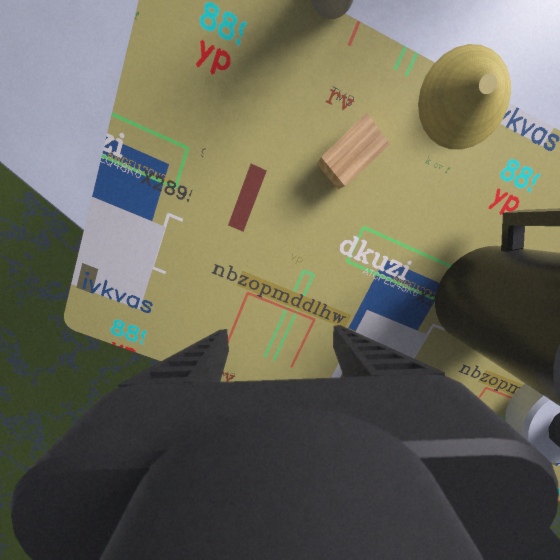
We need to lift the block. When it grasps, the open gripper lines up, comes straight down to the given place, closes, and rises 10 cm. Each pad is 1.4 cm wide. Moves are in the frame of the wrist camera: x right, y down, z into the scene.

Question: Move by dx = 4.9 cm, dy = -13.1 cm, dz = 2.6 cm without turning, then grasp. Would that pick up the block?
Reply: Yes.
